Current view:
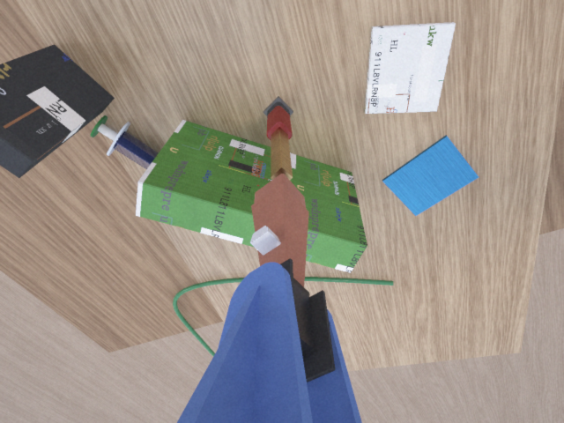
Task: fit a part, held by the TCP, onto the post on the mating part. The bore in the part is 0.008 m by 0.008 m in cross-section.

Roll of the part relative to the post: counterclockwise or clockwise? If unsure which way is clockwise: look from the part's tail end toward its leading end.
Clockwise

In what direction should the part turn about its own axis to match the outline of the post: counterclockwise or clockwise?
Counterclockwise

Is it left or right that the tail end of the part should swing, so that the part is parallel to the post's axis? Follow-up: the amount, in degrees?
0 degrees

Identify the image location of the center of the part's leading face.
x=279, y=195

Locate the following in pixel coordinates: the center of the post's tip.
x=281, y=177

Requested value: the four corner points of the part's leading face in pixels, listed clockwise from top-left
x=253, y=193, x=282, y=172, x=305, y=197, x=276, y=217

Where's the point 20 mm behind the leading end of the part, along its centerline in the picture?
x=280, y=221

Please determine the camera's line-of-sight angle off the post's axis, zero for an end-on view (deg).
27 degrees

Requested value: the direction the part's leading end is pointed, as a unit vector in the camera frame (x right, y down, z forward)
[-0.03, -0.53, 0.84]

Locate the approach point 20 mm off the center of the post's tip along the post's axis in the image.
x=282, y=199

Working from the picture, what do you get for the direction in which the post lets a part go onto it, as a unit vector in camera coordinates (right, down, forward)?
[-0.02, -0.53, 0.85]

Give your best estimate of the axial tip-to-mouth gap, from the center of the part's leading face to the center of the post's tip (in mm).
15.2 mm

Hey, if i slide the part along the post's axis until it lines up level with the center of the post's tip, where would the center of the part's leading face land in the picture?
x=279, y=179

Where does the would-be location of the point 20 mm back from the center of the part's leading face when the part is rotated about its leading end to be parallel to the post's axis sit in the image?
x=280, y=221

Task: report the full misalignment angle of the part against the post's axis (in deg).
0 degrees
